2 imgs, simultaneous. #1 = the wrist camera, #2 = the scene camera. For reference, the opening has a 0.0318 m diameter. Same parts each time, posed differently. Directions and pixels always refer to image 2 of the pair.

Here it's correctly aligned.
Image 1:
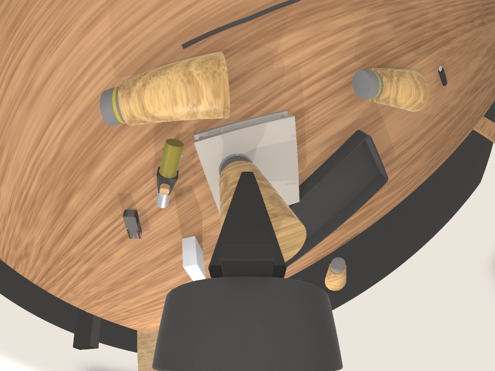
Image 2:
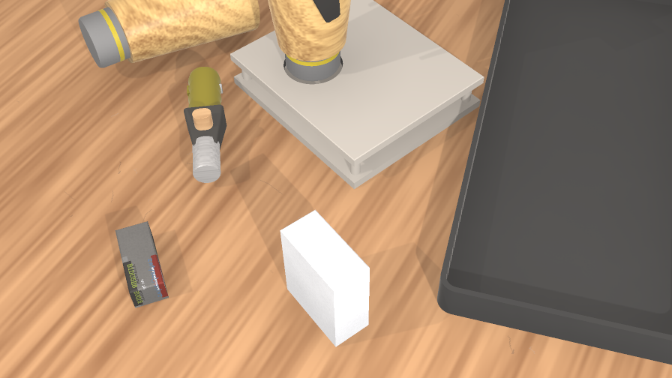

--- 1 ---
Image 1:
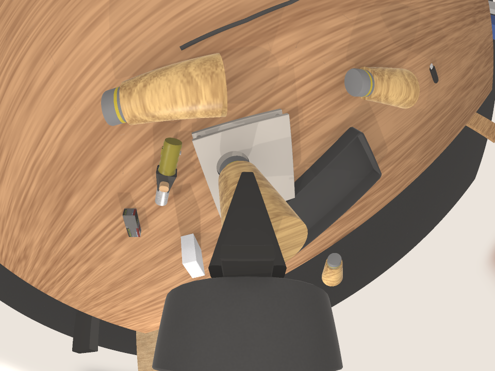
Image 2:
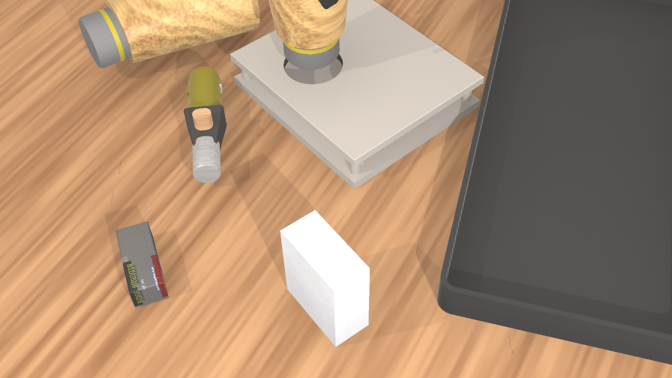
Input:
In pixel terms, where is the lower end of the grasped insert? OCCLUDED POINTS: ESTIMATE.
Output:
(311, 51)
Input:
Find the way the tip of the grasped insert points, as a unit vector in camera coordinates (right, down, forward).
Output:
[0.02, 0.64, 0.77]
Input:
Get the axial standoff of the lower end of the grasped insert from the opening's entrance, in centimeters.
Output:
0.76 cm

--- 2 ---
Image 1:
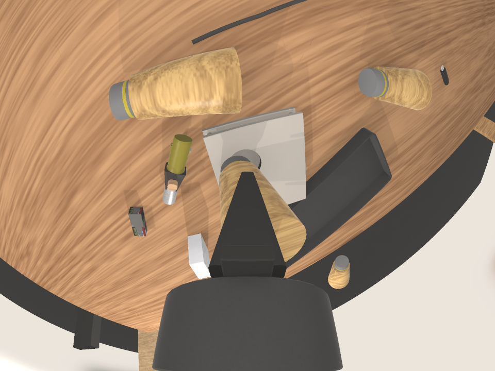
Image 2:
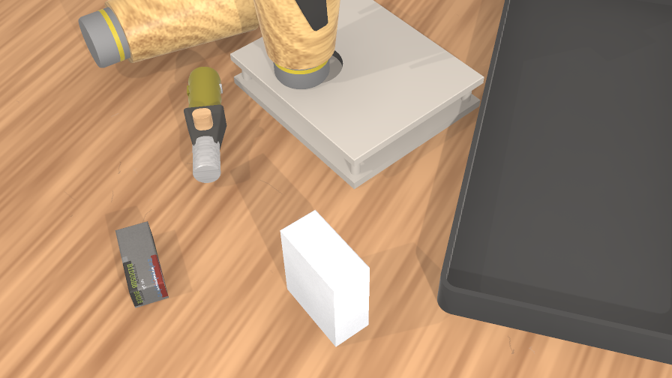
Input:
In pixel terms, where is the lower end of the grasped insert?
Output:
(302, 71)
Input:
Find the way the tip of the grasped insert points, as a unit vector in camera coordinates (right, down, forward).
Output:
[0.02, 0.64, 0.77]
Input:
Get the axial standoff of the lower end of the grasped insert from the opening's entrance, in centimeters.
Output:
0.08 cm

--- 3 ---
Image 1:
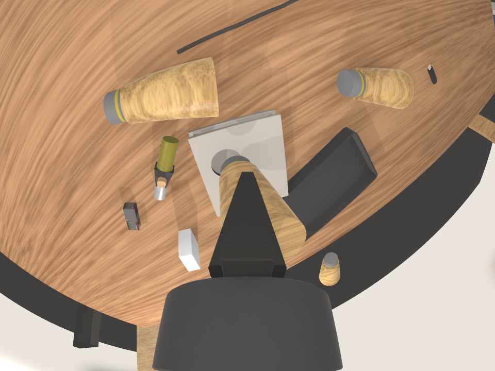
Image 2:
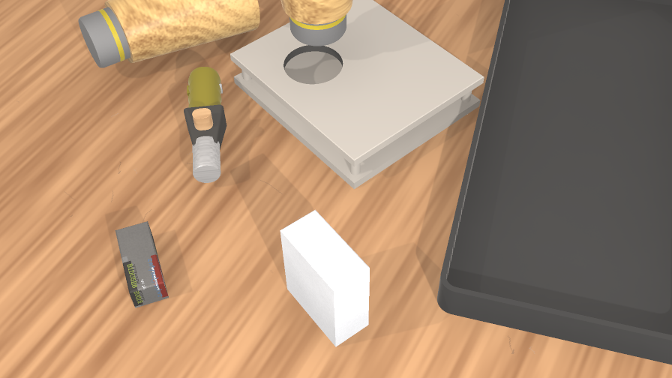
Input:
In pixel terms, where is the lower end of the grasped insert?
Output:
(318, 28)
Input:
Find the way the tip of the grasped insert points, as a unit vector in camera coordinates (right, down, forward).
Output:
[0.02, 0.64, 0.77]
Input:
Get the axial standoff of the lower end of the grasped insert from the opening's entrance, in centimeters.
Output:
1.88 cm

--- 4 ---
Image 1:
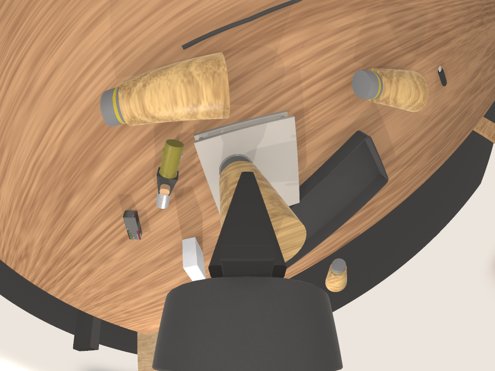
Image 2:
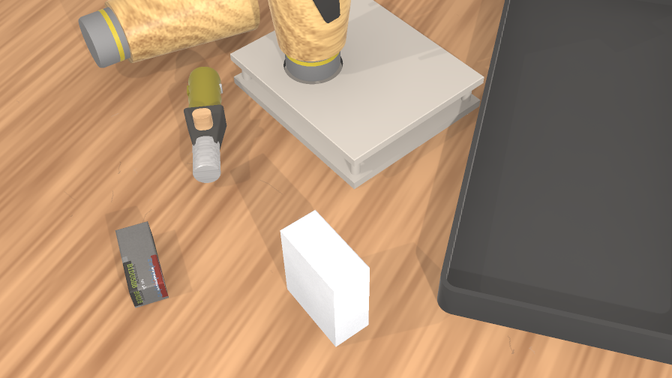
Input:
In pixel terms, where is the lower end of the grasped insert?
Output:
(313, 63)
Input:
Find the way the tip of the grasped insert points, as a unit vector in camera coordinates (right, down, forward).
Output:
[0.02, 0.64, 0.77]
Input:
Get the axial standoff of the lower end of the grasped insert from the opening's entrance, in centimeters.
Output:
0.02 cm
